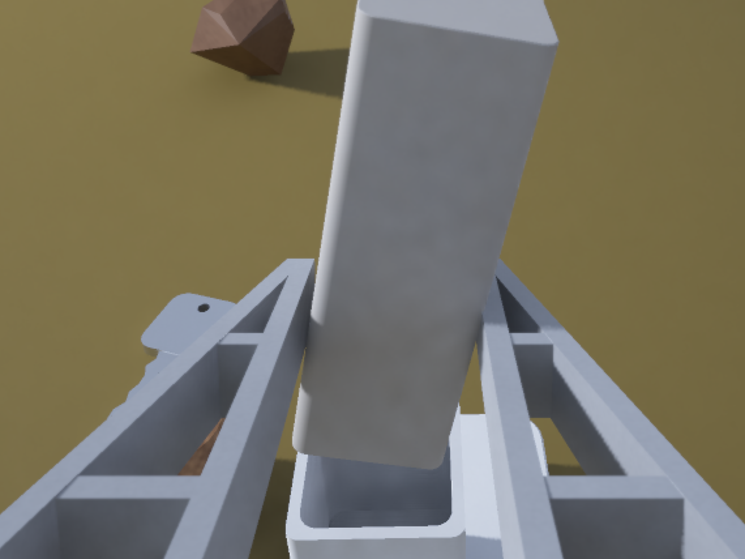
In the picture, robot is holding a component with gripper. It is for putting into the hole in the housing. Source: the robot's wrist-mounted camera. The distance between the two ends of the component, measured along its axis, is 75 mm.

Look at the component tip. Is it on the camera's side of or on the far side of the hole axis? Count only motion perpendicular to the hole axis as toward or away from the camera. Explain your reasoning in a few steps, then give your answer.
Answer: Lower end at (371, 401), hole at (378, 459)
Gap along the axis ≈ 13.7 mm
Pushed straight in, it lands at (376, 454)
Its miss has a component of 4.6 px away from the camera
Scale that way ≈ 4.8 px/mm
Offset = 4.6 / 4.8 = 1.0 mm
Final answer: Far side
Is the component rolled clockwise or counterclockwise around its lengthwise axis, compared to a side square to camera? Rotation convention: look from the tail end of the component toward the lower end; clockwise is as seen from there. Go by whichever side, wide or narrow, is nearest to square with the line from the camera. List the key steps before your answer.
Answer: Across its lower end, its midline runs from (300, 392) to (441, 410)
Square to the camera, that would run from (301, 386) to (441, 416)
So it's rolled about 6° counterclockwise
Final answer: Counterclockwise
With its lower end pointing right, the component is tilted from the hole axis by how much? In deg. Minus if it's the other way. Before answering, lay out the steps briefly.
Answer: Lower end at (371, 401)
50 mm back along its center line: (422, 155)
If it were straight, that would be at (349, 155)
The difference has a component of 73.0 px right
At about 6.99 px/mm, that's 73.0 / 6.99 = 10.4 mm
Its tail end leans asin(10.4 / 50) = 12° that way, so its lower end points left
Final answer: -12
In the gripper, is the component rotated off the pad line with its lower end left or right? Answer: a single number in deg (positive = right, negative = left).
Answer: -10
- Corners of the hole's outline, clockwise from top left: (315, 402), (448, 399), (453, 525), (297, 528)
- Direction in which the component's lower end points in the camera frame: [-0.18, 0.88, 0.45]
